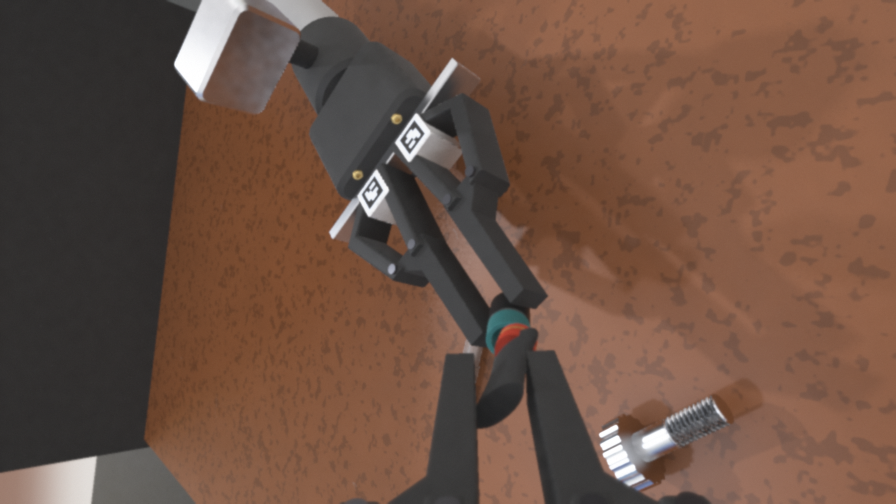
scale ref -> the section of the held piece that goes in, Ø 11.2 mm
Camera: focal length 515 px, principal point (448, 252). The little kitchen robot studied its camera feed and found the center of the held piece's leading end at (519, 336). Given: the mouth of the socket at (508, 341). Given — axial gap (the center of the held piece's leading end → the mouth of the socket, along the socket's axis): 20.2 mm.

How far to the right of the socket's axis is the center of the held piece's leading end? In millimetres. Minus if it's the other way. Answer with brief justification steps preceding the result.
Tip at (519, 336), socket at (508, 341)
Gap along the axis ≈ 20.2 mm
Pushed straight in, it lands at (520, 303)
Its miss has a component of 10.8 px right
Scale that way ≈ 2.96 px/mm
Offset = 10.8 / 2.96 = 3.6 mm
Answer: 3.6
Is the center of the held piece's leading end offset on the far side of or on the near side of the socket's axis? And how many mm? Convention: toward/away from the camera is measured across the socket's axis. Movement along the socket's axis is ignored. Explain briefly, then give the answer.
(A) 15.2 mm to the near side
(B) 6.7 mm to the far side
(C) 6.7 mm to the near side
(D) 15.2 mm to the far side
Tip at (519, 336), socket at (508, 341)
Gap along the axis ≈ 20.2 mm
Pushed straight in, it lands at (520, 303)
Its miss has a component of 38.5 px to the near side
Scale that way ≈ 2.54 px/mm
Offset = 38.5 / 2.54 = 15.2 mm
Answer: A
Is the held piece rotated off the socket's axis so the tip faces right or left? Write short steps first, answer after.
Tip at (519, 336)
30 mm back along its center line: (502, 389)
If it were straight, that would be at (518, 402)
The difference has a component of 16.7 px left
At about 4.11 px/mm, that's 16.7 / 4.11 = 4.1 mm
Its rear end leans asin(4.1 / 30) = 8° that way, so its tip points right
Answer: Right
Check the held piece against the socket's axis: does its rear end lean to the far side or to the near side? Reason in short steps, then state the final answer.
Tip at (519, 336)
30 mm back along its center line: (502, 389)
If it were straight, that would be at (518, 402)
The difference has a component of 10.0 px to the near side
At about 3.3 px/mm, that's 10.0 / 3.3 = 3.0 mm
Its rear end leans asin(3.0 / 30) = 6° that way, so its tip points to the far side
Answer: Near side
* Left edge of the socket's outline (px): (491, 340)
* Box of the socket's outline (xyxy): [491, 326, 525, 355]
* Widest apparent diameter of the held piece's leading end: 27 px
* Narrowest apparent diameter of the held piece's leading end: 24 px
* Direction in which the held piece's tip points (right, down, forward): [0.27, -0.29, 0.92]
